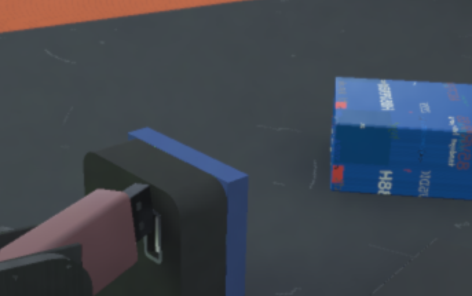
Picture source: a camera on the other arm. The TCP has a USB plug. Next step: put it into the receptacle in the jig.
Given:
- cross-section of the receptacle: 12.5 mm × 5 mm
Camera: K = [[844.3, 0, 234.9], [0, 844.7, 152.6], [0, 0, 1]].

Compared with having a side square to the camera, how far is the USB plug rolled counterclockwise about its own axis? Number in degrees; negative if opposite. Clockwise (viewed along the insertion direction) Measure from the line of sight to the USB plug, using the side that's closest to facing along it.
-35
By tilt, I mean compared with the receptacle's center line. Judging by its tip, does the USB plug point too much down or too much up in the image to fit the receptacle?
up
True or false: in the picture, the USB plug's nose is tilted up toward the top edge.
True
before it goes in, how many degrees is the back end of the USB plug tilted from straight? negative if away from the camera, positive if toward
+17°
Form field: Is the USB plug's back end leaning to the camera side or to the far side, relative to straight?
The back end leans 17° to the camera side.
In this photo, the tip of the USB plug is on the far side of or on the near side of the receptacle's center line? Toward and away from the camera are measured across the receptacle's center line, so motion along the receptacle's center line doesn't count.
near side
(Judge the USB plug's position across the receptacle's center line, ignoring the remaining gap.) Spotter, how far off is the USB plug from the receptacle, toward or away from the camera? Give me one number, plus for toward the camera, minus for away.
+3.1 mm
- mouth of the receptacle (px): (152, 235)
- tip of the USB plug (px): (145, 205)
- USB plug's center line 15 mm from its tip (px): (110, 230)
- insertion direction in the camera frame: [0.74, -0.25, 0.62]
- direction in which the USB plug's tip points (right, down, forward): [0.46, -0.33, 0.82]
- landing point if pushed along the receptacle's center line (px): (148, 204)
